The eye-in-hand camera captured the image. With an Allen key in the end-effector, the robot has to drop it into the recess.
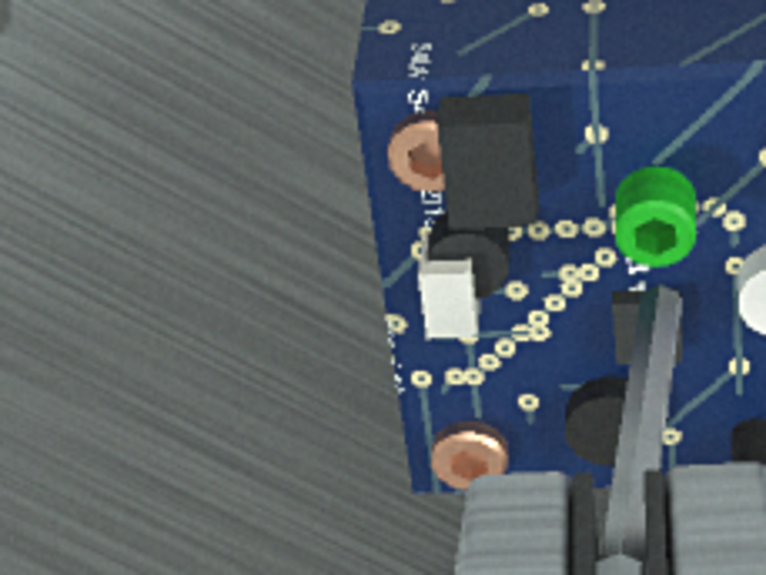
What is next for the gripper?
Tilt the Allen key's back end 5° to the right, pivoting on its leading end. Move the Allen key 2.7 mm nearer to the camera. Then push it straight in.
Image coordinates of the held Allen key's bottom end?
[661, 300]
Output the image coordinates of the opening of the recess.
[655, 237]
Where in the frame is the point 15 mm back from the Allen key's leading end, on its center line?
[642, 433]
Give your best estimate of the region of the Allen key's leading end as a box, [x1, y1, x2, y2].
[641, 284, 680, 316]
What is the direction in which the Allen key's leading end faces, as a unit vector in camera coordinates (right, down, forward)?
[0.16, -0.64, 0.75]
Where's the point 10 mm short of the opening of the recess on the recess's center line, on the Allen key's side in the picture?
[656, 319]
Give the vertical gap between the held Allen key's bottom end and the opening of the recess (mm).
4.3
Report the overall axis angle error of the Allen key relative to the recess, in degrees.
5
